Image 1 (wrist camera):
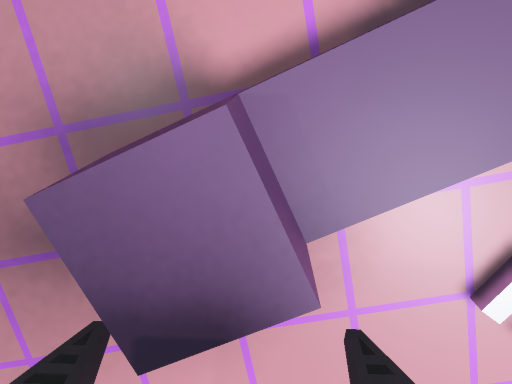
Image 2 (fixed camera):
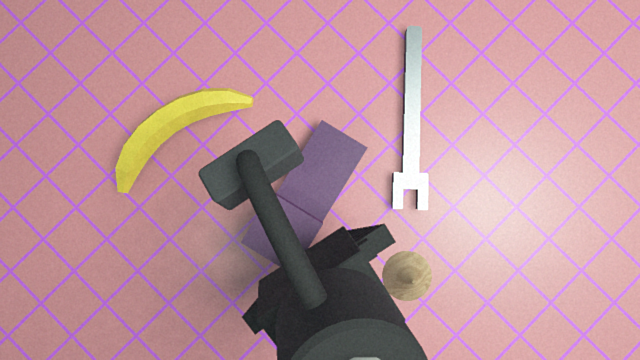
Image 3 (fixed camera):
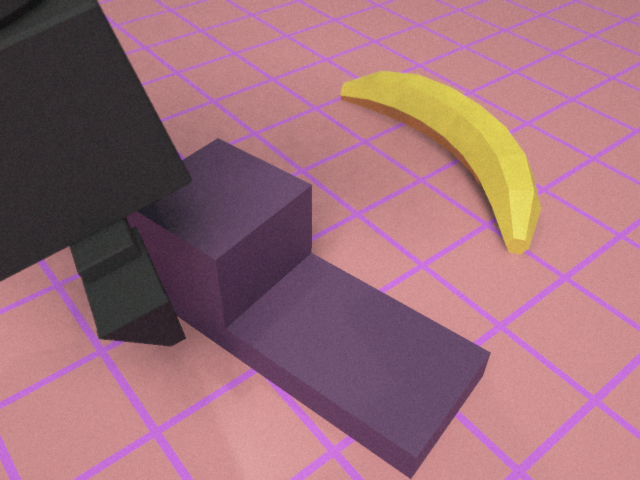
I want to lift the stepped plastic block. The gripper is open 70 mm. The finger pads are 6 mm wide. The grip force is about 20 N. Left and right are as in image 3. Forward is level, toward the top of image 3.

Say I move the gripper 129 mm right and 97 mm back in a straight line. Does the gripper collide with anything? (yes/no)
yes
